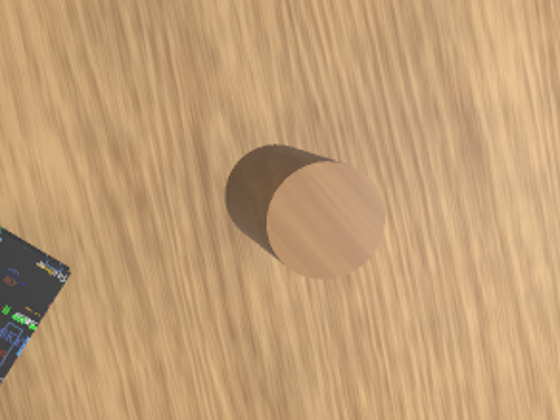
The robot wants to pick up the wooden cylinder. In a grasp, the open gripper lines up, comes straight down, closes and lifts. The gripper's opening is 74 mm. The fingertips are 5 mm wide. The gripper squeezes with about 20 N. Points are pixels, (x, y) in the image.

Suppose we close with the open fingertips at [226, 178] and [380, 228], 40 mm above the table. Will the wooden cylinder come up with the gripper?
Yes.
